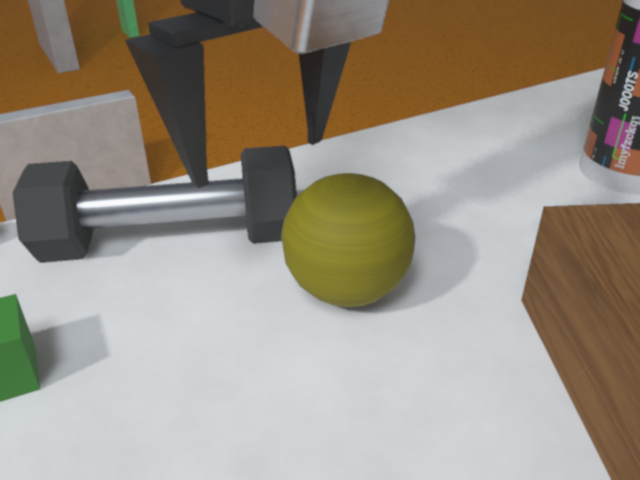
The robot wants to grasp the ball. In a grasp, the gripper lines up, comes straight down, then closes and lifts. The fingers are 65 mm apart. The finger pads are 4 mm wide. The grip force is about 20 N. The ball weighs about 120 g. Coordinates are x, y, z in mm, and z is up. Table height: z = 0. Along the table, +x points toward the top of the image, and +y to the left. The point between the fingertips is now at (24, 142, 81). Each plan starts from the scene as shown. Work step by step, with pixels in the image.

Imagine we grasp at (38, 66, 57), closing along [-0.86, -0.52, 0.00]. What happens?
Open fingertips: (369, 164) and (441, 215)
Their height above the table: 57 mm
Way in: clear.
Between the pads: nothing. They close 4 mm to the side of it.
Answer: The fingers miss it, and close on air.

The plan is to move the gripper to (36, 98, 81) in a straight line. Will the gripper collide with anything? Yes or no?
Path of the gripper's tip: (261, 162) to (345, 151)
Height above the table: 81 mm to 81 mm
Nothing is in the way.
Answer: No
